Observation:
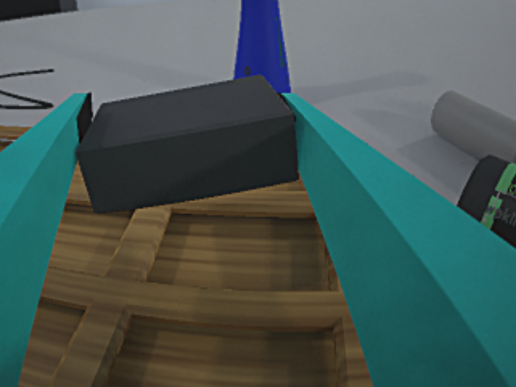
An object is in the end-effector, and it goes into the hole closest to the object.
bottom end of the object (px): (193, 169)
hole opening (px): (241, 242)
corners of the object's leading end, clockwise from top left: (115, 157), (267, 131), (295, 181), (99, 214)
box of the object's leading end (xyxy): [99, 131, 295, 214]
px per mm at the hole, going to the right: 2.9
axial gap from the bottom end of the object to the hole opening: 30.3 mm
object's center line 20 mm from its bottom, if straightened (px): (189, 108)
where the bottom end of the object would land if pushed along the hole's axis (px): (198, 244)
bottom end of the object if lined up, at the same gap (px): (242, 166)
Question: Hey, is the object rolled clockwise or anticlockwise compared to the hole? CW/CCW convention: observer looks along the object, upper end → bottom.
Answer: anticlockwise
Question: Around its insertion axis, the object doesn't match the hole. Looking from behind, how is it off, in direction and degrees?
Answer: Counter-clockwise by 12°
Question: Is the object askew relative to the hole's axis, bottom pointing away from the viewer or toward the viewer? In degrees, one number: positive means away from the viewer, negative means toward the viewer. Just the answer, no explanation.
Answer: -3
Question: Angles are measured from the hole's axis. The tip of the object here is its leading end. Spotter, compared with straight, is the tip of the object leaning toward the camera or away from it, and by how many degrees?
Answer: Toward the camera, 3°
